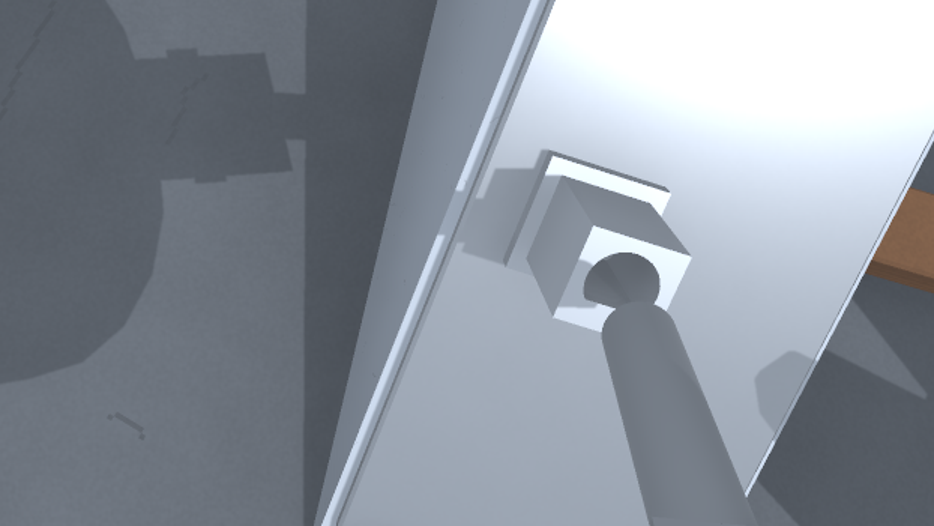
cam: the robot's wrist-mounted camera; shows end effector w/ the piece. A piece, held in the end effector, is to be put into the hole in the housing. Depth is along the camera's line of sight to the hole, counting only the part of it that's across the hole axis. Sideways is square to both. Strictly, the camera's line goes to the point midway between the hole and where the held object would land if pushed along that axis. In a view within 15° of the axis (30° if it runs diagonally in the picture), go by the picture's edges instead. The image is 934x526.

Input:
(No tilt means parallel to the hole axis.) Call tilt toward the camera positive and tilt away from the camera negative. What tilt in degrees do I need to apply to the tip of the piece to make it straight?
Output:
+7°

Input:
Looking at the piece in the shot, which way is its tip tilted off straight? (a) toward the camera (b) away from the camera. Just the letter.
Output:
b

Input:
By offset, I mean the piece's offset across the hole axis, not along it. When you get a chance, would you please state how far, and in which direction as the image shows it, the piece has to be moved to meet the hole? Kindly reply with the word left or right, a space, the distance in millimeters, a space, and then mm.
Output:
right 1 mm

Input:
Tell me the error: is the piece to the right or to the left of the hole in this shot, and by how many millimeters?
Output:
To the left, 1 millimeter

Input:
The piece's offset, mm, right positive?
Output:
-1 mm

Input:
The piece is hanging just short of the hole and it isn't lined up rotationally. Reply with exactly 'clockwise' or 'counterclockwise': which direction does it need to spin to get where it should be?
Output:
clockwise

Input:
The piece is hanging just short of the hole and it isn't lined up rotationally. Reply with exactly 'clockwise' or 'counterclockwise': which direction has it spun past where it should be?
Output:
counterclockwise

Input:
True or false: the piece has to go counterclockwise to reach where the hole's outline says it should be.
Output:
False.

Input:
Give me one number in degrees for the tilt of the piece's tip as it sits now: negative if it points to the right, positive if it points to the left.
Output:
-5°

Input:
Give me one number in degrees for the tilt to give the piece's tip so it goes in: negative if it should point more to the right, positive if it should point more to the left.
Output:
+5°

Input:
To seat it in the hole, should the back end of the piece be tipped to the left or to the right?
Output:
right
